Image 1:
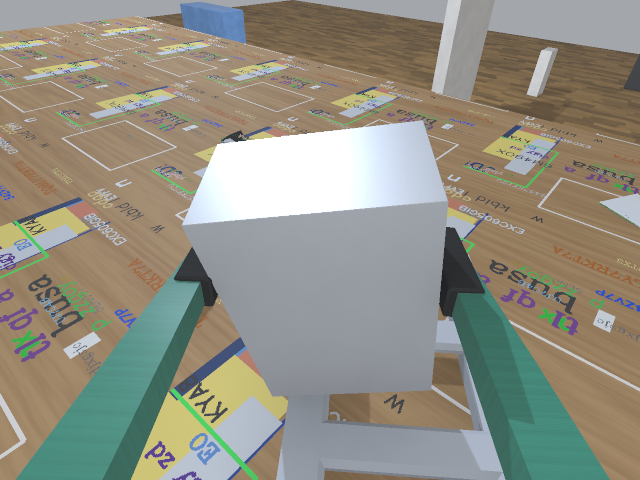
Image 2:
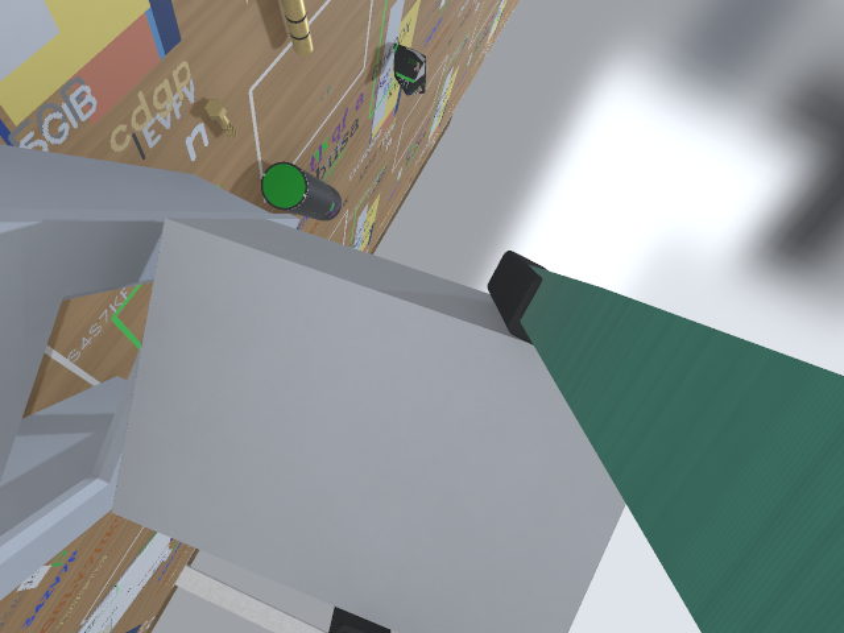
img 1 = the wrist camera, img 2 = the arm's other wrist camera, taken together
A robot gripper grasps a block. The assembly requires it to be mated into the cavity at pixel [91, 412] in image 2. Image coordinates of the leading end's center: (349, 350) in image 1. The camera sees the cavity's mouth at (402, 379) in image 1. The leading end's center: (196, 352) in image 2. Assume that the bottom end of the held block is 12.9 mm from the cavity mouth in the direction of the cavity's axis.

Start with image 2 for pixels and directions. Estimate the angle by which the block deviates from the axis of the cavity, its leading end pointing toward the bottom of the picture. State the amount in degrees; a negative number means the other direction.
5

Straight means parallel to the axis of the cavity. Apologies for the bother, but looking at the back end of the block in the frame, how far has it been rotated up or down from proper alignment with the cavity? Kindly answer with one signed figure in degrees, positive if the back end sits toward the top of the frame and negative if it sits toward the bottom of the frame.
+5°

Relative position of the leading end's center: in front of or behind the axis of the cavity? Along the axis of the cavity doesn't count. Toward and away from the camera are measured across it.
In front

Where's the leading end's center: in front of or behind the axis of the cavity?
In front

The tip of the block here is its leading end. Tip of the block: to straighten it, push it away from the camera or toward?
Toward

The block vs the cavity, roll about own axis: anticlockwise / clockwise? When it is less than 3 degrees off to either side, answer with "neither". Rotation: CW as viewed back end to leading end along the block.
neither

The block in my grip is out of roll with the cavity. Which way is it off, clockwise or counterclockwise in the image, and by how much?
Counterclockwise, by 2°.
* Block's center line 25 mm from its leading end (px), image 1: (340, 305)
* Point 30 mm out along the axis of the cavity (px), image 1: (416, 323)
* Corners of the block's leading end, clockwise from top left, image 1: (282, 318), (417, 309), (431, 390), (272, 396)
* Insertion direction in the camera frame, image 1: [-0.03, 0.78, 0.62]
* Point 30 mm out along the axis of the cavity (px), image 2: (240, 485)
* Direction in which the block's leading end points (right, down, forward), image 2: [-0.94, -0.33, 0.11]
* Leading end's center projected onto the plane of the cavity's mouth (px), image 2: (130, 319)
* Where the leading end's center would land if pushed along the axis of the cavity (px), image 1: (347, 373)

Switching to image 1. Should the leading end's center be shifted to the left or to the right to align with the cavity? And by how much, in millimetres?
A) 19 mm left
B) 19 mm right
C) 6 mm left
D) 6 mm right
B

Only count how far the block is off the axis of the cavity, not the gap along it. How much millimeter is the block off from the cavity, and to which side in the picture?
19 mm to the left
